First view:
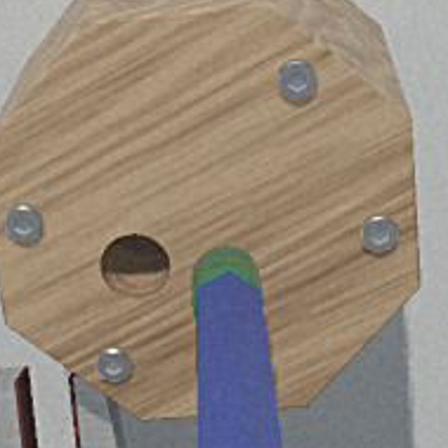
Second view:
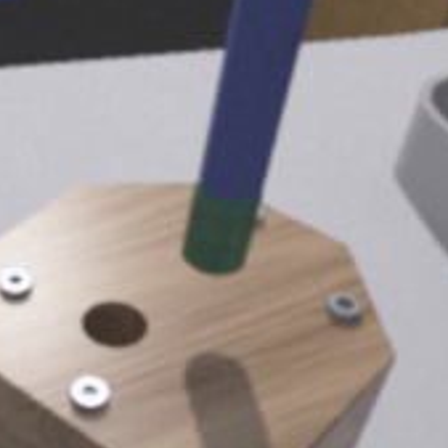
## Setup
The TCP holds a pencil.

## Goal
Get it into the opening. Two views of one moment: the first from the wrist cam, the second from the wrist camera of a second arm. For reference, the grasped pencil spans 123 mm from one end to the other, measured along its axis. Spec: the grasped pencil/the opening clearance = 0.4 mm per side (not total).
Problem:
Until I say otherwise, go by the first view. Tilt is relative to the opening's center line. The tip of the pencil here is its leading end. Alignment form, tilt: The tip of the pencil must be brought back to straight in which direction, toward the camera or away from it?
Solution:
The tip must be brought back 6.0° toward the camera.

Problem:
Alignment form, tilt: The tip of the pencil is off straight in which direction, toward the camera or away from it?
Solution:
The tip is off straight by 6.0° away from the camera.

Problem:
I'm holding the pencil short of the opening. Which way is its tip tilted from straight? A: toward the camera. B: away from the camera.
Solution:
B

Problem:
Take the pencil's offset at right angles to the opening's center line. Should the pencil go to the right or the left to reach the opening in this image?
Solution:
The left

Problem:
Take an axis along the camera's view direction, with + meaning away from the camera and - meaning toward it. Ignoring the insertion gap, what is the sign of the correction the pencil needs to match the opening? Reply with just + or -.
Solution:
+

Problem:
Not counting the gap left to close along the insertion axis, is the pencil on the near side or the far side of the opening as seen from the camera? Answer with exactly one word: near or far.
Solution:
near
